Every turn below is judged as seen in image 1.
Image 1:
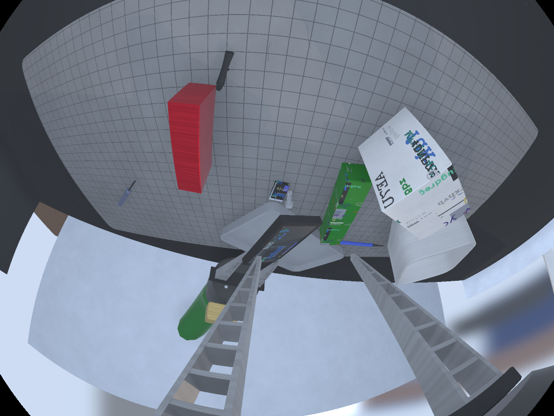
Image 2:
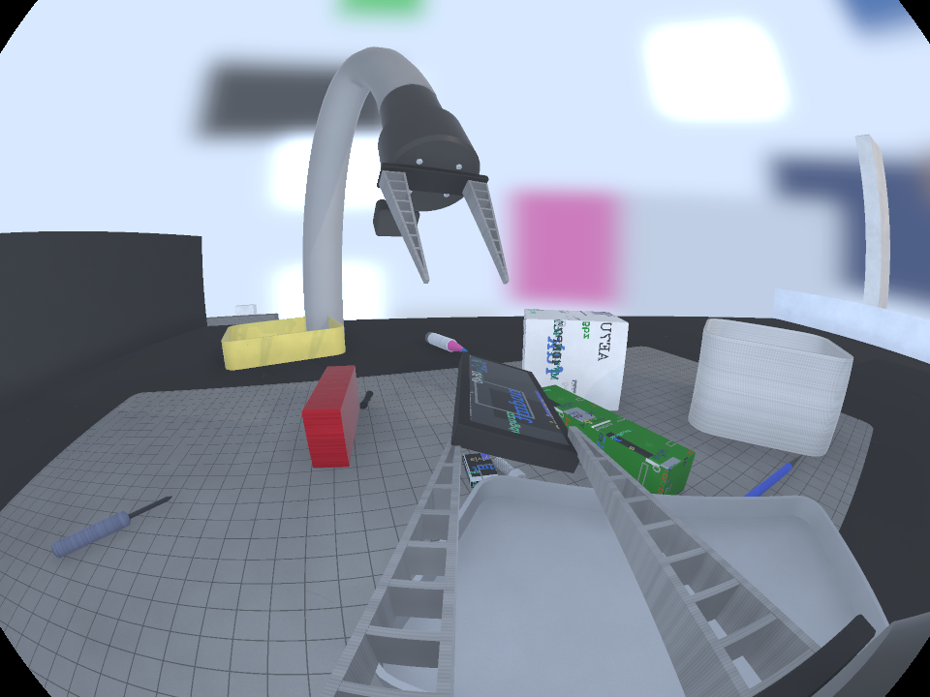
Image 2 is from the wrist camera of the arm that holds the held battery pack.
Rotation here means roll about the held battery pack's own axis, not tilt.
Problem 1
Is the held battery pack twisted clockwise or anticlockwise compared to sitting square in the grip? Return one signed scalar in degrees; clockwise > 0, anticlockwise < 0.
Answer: -17
